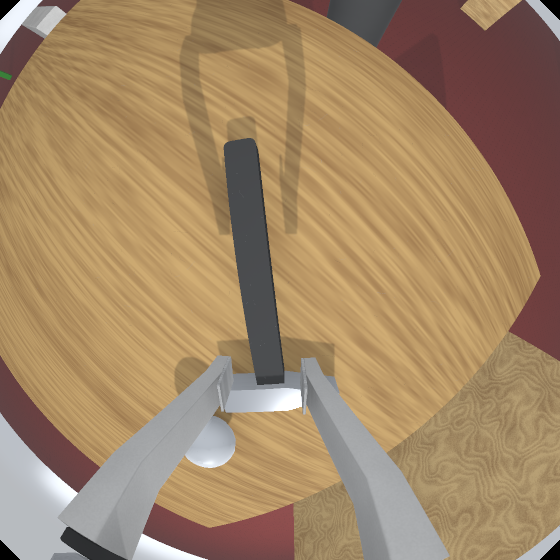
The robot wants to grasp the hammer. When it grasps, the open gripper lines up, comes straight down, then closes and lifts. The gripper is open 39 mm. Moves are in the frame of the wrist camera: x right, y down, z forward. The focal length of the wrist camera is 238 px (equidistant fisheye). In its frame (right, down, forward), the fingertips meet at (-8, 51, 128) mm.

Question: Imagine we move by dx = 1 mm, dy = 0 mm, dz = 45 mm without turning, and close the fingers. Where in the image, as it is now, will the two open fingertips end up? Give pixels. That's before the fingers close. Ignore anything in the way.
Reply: (245, 347) and (297, 348)

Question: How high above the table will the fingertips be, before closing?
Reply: 14 mm

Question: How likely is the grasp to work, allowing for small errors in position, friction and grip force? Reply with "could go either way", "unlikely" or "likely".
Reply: likely

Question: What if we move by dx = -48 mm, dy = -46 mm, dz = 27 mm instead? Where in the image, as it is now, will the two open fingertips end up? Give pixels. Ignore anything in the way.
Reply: (172, 287) and (224, 288)

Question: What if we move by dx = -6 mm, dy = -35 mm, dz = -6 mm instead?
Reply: (217, 311) and (290, 312)

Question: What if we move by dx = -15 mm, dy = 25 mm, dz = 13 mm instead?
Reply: (215, 394) and (274, 398)

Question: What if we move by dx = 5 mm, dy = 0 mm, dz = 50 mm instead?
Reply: (250, 346) and (301, 346)

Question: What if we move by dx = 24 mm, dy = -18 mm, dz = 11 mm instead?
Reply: (274, 335) and (338, 335)

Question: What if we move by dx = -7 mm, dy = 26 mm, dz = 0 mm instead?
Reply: (223, 406) and (287, 410)

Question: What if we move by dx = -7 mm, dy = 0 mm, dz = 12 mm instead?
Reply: (224, 361) and (286, 363)
